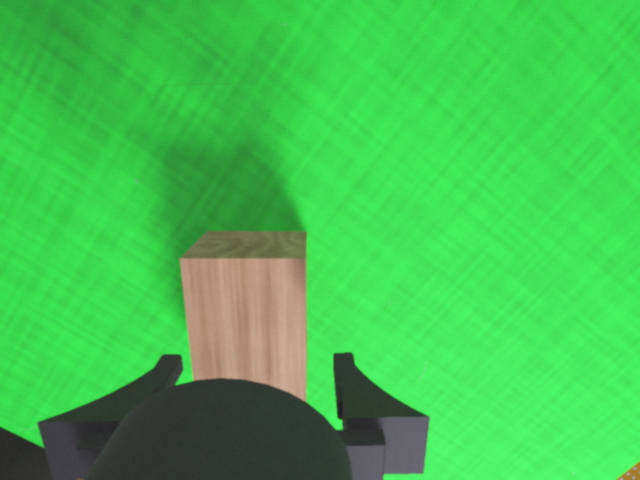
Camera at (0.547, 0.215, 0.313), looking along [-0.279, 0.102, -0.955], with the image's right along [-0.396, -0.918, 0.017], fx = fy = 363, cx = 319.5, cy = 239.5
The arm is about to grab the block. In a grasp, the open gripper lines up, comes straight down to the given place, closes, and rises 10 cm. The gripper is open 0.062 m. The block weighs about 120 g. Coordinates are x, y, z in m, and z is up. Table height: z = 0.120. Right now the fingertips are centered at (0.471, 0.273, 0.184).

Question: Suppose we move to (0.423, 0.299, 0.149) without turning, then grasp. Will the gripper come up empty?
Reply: Yes

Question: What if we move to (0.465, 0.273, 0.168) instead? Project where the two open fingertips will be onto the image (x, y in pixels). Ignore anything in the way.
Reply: (201, 351) and (336, 349)

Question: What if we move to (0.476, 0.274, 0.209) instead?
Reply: (148, 397) and (328, 394)
